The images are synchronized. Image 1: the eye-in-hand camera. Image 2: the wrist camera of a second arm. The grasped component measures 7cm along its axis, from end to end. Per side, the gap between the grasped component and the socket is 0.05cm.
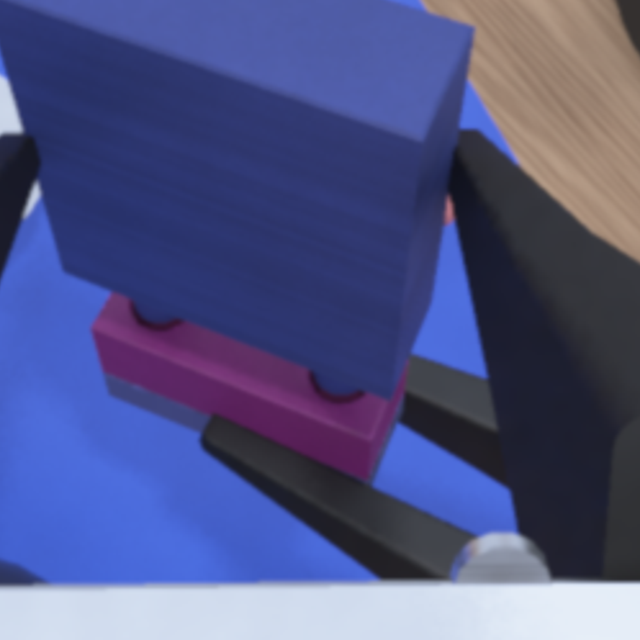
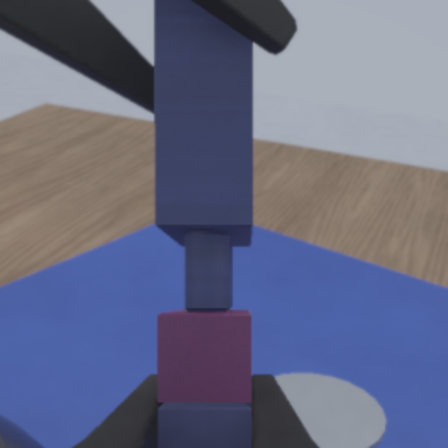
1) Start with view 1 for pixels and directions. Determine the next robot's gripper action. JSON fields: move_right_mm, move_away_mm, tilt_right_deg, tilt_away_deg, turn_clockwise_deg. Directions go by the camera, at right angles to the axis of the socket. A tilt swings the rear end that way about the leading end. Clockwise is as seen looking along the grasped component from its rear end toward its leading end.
{"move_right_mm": 0.0, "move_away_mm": -0.1, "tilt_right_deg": 0, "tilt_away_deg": 0, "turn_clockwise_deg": 0}

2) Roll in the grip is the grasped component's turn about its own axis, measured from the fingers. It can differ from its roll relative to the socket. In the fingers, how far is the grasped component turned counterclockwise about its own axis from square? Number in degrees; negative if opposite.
-24
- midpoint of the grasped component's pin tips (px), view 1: (249, 335)
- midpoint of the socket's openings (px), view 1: (249, 336)
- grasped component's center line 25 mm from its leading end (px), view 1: (243, 243)
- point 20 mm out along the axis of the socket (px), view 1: (244, 265)
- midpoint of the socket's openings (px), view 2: (210, 311)
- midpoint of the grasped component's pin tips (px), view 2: (210, 310)
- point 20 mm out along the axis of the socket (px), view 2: (210, 203)
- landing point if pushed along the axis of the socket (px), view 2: (210, 311)
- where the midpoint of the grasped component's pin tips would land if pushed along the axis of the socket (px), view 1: (249, 336)
